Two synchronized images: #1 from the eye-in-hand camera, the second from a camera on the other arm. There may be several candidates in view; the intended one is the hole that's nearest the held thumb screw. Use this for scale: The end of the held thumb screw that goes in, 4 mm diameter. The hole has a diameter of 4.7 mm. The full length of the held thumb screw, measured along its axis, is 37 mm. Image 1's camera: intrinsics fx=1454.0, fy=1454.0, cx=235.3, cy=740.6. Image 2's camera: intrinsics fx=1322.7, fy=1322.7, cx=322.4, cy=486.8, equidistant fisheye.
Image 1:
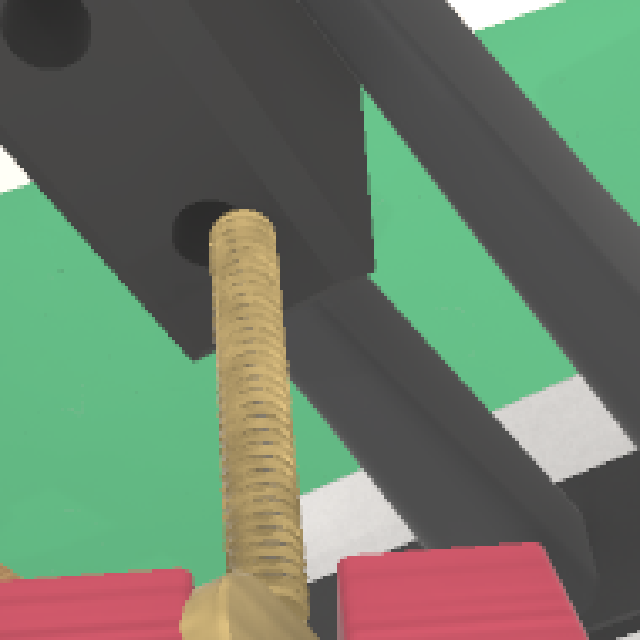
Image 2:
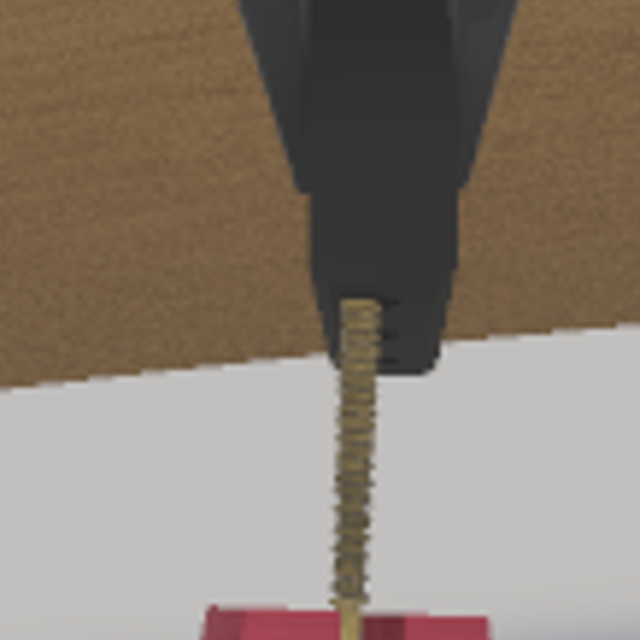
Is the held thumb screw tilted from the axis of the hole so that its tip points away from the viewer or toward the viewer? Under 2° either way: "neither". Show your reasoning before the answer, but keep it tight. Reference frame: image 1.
If it were straight, the held thumb screw would be seen about 38° from end-on
It's seen about 37° from end-on
Its back end leans 38 - 37 = 1° toward the viewer, so its tip points away from the viewer
Answer: neither
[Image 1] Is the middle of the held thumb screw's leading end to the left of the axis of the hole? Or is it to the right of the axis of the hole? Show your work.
Tip at (242, 235), hole at (210, 234)
Gap along the axis ≈ 0.2 mm
Pushed straight in, it lands at (242, 233)
Its miss has a component of 31.6 px to the right
Scale that way ≈ 17.01 px/mm
Offset = 31.6 / 17.01 = 1.9 mm
Answer: right
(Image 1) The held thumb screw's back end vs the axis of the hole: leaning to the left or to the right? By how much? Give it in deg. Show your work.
Tip at (242, 235)
20 mm back along its center line: (259, 483)
If it were straight, that would be at (243, 488)
The difference has a component of 16.4 px to the right
At about 19.59 px/mm, that's 16.4 / 19.59 = 0.8 mm
Its back end leans asin(0.8 / 20) = 2° that way, so its tip points to the left
Answer: right, 2°
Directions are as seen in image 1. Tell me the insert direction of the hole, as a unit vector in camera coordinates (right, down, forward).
[0.00, -0.84, 0.55]
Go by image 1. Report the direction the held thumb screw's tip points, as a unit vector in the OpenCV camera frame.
[-0.04, -0.83, 0.56]
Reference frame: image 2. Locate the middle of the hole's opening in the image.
(377, 303)
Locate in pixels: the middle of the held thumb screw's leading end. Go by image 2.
(360, 303)
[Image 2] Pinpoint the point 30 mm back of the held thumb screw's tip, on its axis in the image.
(348, 617)
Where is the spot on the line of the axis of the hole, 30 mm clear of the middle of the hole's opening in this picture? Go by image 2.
(380, 615)
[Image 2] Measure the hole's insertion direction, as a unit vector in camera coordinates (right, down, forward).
[0.00, -1.00, 0.09]
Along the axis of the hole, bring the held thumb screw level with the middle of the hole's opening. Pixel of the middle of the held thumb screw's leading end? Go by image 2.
(360, 301)
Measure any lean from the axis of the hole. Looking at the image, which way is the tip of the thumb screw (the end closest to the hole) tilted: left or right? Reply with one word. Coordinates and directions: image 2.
right
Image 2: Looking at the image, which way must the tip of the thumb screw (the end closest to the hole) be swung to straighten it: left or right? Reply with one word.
left
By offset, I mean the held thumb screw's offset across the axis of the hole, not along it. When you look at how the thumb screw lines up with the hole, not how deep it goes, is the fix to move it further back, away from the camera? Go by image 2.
Yes
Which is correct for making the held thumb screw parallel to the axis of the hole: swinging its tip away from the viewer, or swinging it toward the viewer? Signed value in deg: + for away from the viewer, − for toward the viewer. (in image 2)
0
